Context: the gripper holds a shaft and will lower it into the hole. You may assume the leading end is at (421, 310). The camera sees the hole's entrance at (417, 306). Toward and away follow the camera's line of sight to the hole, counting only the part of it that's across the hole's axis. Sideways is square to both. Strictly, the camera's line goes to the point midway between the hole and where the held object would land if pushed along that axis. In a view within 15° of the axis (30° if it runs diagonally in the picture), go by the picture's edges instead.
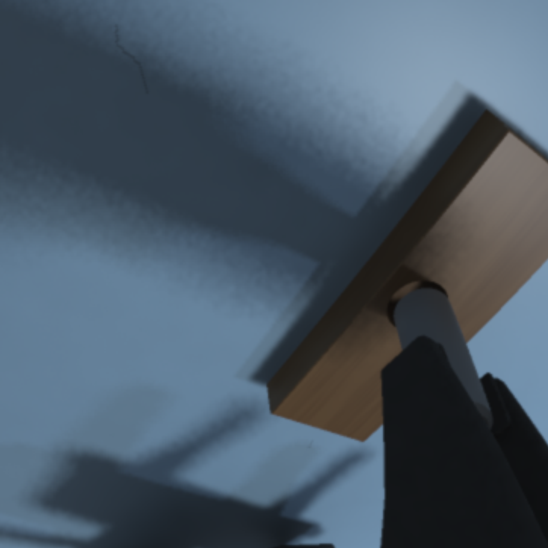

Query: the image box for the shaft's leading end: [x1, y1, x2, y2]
[398, 289, 445, 330]

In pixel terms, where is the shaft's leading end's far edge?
(429, 328)

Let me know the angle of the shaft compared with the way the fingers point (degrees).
9

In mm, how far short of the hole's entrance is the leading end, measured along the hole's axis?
2.6 mm

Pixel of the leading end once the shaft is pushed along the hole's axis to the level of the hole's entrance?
(419, 304)

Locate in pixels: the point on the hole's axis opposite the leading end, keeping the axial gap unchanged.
(420, 312)

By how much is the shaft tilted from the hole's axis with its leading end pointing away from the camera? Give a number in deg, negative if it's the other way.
8

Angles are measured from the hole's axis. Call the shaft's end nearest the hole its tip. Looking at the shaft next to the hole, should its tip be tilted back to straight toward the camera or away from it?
Its tip should be tilted back toward the camera.

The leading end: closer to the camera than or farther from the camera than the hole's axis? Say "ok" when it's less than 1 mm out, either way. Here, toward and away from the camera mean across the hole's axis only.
ok

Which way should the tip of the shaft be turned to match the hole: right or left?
Left

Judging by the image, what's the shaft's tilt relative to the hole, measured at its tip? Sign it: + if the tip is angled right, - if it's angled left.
3°
